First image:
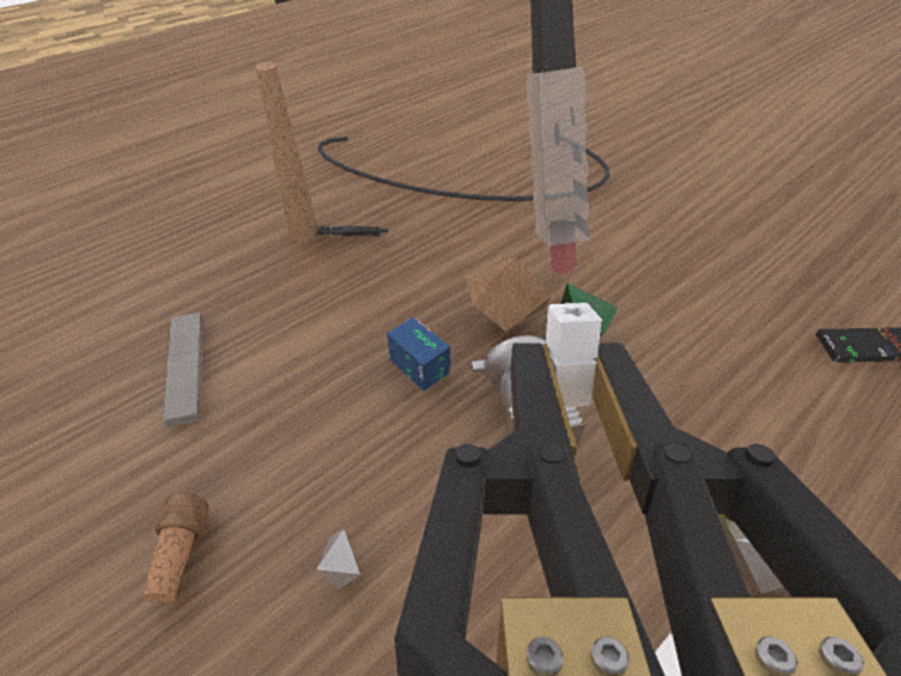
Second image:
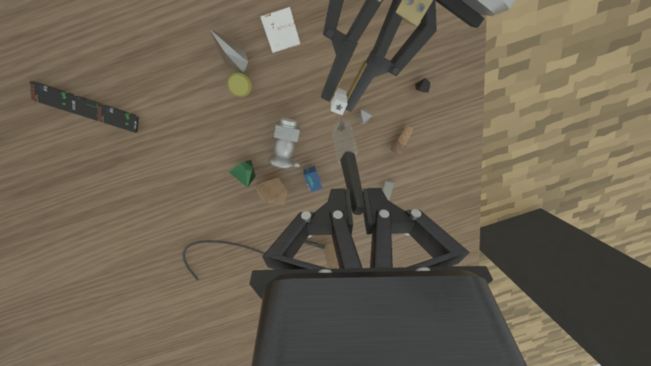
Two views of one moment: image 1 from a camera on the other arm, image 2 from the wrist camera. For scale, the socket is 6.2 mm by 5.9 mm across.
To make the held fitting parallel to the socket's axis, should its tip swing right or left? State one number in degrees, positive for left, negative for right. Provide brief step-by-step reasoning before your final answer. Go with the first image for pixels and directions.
Tip at (563, 272)
50 mm back along its center line: (552, 29)
If it were straight, that would be at (584, 26)
The difference has a component of 31.8 px left
At about 5.24 px/mm, that's 31.8 / 5.24 = 6.1 mm
Its rear end leans asin(6.1 / 50) = 7° that way, so its tip points right
=> 7

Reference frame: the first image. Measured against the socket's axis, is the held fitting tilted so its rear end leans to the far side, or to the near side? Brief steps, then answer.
If it were straight, the held fitting would be seen about 72° from end-on
It's seen about 70° from end-on
Its rear end leans 72 - 70 = 2° to the near side, so its tip points to the far side
=> near side

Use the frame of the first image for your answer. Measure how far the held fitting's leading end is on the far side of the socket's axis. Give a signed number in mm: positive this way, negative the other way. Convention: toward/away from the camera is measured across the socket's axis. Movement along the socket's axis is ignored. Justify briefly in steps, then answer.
The first image: tip at (563, 272), socket at (574, 311)
The second image: tip at (339, 119), socket at (339, 107)
Let g be the gap along the axis, d the offset away from the first image's camera, and s the offset to the right in the first image
s ≈ -3.4 mm
In the first image it looks 8.9 mm out along the axis: 0.93 g + 0.38 d + 0.01 s = 8.9
In the second image it looks -0.2 mm across the axis (right is positive): -0.68 d - 0.73 s = -0.2
Solving: g = 8.0 mm, d = 3.9 mm
=> 3.9

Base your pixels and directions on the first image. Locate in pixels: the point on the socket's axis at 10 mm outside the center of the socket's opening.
(578, 270)

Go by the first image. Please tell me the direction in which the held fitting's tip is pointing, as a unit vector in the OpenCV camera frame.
[0.14, 0.89, 0.43]

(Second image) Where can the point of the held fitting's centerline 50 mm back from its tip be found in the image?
(349, 165)

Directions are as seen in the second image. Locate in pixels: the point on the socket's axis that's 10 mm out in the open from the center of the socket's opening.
(339, 114)

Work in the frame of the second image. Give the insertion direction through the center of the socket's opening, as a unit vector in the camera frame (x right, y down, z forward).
[0.03, -0.72, 0.69]

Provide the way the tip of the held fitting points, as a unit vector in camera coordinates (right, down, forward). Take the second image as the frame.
[-0.09, -0.76, 0.65]

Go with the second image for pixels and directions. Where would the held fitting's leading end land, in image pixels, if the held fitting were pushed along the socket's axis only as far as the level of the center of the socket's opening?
(338, 113)

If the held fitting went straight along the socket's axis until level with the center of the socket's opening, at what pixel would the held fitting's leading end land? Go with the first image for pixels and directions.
(560, 303)
